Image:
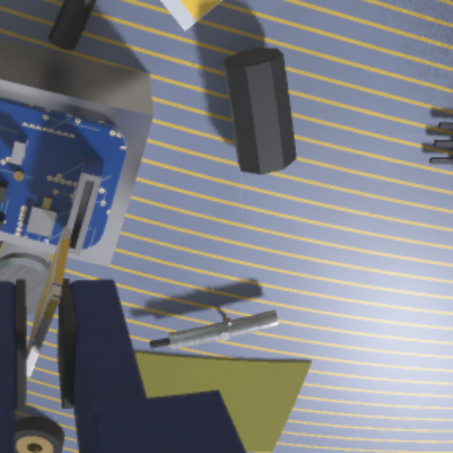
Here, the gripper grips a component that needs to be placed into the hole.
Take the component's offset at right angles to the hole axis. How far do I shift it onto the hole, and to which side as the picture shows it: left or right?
4 mm to the right

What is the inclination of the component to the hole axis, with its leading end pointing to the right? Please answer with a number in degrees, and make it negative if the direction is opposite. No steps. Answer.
-1

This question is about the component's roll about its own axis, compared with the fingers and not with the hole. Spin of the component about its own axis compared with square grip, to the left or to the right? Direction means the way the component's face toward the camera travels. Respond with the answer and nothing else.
Right
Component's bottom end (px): [55, 265]
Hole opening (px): [80, 215]
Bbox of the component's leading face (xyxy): [38, 226, 71, 300]
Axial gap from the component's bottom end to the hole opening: 32 mm
